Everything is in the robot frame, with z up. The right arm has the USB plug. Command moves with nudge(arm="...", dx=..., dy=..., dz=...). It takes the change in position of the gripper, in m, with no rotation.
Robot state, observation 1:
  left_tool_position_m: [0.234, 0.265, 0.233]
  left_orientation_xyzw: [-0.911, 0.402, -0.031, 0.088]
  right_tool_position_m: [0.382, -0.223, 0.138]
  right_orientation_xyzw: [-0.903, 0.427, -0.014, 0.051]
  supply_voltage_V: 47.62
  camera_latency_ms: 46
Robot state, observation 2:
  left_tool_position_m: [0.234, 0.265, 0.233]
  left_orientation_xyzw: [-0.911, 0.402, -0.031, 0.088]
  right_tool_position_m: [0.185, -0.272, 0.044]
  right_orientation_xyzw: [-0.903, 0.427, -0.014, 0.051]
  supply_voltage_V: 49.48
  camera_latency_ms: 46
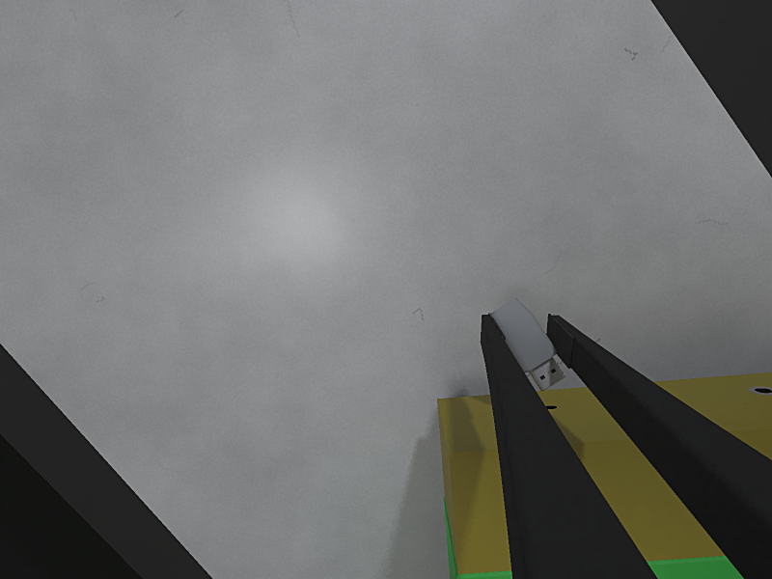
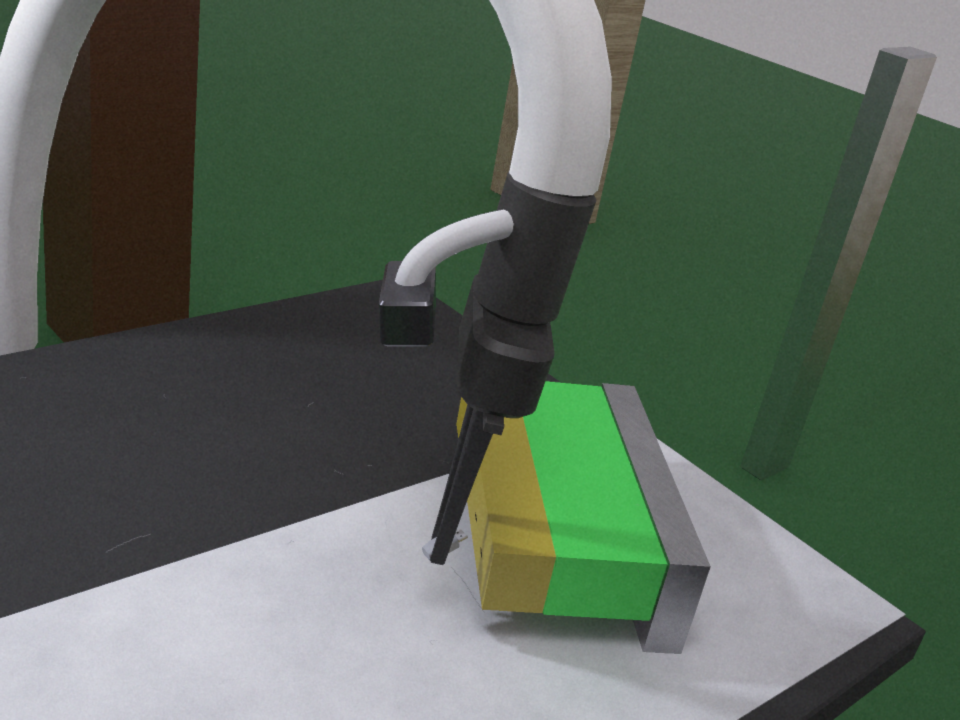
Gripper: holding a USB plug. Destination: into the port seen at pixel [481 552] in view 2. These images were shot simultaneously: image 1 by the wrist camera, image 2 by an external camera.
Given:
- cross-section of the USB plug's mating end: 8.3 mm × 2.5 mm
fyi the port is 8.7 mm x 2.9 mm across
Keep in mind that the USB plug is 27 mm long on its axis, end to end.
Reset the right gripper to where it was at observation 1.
nudge(arm="right", dx=0.197, dy=0.049, dz=0.094)

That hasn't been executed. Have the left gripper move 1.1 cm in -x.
nudge(arm="left", dx=-0.011, dy=0.000, dz=0.000)
